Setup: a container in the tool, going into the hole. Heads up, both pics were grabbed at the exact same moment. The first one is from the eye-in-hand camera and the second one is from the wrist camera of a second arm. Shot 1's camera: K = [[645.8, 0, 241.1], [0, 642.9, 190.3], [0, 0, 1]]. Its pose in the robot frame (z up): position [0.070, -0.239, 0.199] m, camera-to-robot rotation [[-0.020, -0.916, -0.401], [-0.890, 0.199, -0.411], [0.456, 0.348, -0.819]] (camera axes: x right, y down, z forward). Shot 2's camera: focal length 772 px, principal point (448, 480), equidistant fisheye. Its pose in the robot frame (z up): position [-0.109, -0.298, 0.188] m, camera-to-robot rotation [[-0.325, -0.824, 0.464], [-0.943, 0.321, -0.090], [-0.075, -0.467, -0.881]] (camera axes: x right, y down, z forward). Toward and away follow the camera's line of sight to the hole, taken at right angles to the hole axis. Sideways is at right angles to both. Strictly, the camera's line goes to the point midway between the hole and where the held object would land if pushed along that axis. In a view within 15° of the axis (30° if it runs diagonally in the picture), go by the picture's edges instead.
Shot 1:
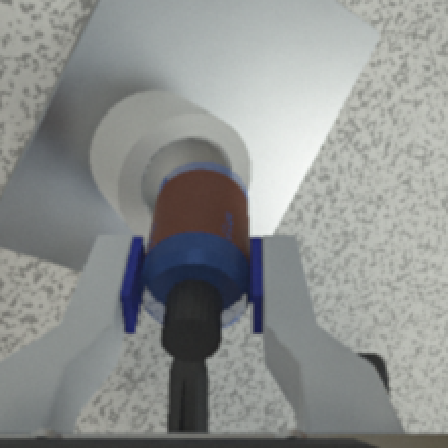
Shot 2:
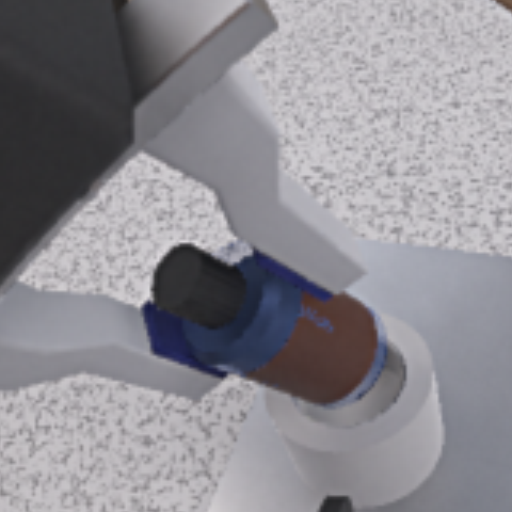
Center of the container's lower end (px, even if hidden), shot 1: (203, 197)
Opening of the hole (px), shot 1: (188, 183)
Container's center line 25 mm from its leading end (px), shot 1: (198, 255)
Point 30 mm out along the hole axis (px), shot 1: (236, 225)
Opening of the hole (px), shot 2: (347, 376)
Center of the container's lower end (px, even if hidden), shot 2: (344, 356)
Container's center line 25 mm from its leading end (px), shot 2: (274, 322)
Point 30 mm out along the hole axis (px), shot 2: (320, 291)
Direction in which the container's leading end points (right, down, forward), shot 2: [0.44, 0.14, 0.89]
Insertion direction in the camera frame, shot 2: [0.08, 0.47, 0.88]
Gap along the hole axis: 8.7 mm
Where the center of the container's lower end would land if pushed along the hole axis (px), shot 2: (351, 379)
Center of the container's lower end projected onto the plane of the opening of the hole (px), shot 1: (191, 186)
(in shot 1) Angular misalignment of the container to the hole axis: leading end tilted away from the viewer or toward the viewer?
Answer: Away
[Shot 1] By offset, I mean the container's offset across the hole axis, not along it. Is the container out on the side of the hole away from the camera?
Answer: Yes
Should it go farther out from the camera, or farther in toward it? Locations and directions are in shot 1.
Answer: Farther in toward the camera, 1.3 mm.
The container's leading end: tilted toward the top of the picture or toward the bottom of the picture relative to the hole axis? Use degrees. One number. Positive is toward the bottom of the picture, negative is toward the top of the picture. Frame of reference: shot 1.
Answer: -26.3
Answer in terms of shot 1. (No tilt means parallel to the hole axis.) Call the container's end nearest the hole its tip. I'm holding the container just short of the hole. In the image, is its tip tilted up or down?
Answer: Up
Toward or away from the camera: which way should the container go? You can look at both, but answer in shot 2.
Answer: Away from the camera
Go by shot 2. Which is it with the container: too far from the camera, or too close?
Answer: Too close to the camera, 1.0 mm.
